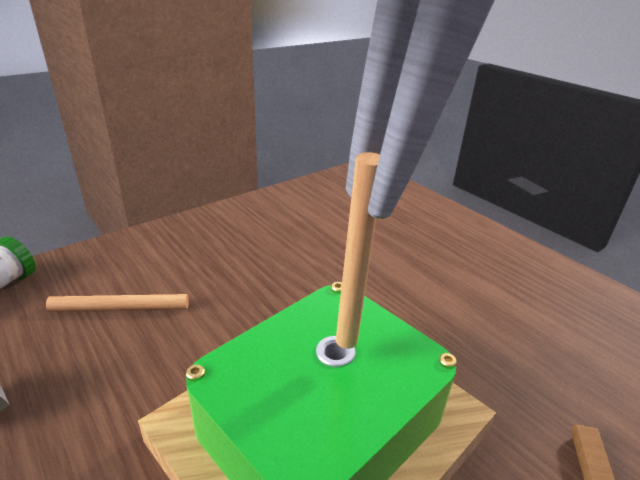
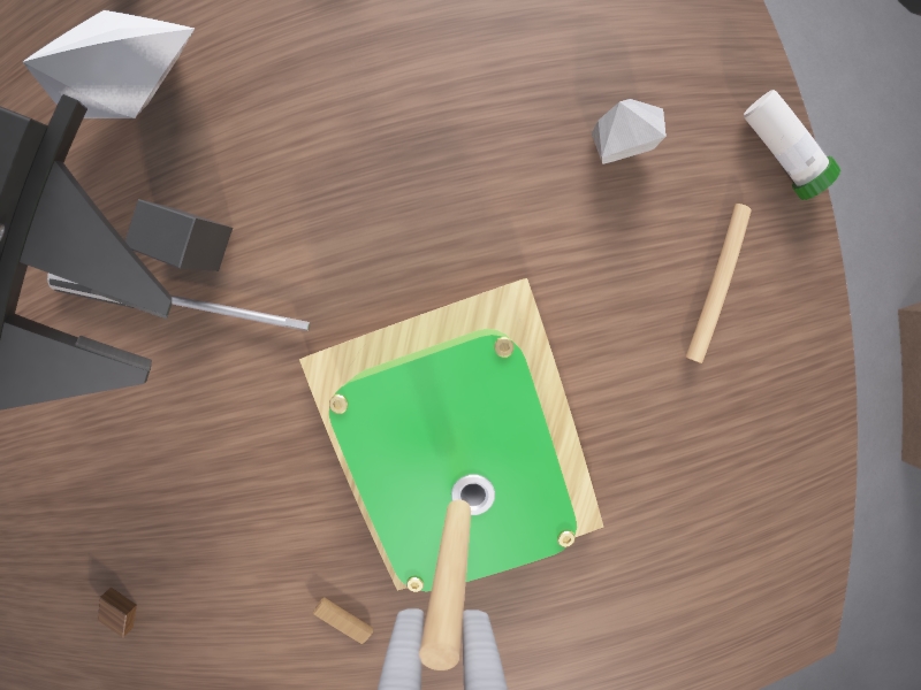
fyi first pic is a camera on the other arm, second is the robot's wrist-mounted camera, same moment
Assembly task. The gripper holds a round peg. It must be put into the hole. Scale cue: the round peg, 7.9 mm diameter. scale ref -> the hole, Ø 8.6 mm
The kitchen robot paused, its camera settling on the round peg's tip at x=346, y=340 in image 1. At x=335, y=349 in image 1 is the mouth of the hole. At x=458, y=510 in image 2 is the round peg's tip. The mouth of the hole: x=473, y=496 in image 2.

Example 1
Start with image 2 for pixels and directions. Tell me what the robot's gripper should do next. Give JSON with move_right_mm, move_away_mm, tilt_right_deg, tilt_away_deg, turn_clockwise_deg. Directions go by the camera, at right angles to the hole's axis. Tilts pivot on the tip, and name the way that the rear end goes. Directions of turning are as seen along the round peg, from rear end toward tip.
{"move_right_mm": 4.8, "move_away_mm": -1.4, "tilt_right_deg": 3, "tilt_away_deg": 0, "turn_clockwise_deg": 0}
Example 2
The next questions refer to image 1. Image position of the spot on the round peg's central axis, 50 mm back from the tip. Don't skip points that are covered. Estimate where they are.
x=361, y=224
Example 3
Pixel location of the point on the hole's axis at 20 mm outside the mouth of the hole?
x=339, y=309
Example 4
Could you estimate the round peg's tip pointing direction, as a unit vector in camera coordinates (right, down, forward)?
[-0.06, 0.81, 0.58]
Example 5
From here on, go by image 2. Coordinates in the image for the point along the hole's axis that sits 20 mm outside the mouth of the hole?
x=474, y=521
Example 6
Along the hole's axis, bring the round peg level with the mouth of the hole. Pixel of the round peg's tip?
x=459, y=500
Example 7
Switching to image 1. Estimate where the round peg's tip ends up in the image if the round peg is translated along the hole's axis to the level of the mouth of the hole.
x=345, y=357
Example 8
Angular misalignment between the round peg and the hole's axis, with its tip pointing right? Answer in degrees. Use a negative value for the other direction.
-1
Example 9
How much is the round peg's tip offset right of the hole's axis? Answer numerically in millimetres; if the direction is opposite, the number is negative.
3.7
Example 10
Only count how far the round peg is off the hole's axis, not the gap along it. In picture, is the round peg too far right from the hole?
Yes
